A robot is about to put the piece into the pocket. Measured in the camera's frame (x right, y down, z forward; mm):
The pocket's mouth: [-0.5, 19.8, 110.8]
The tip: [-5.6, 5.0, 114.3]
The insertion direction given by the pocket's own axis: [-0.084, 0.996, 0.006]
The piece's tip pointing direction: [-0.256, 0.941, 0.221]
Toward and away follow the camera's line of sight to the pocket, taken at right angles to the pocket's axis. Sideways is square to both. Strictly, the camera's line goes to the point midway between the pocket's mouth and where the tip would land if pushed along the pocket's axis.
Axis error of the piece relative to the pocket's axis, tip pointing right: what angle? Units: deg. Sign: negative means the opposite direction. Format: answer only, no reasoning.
-10

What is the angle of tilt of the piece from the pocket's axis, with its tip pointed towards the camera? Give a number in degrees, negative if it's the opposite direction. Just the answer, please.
-13

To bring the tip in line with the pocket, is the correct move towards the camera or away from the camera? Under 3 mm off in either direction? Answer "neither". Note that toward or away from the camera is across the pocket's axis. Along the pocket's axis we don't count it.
Towards

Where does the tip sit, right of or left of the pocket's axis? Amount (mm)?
Left, 6.2 mm
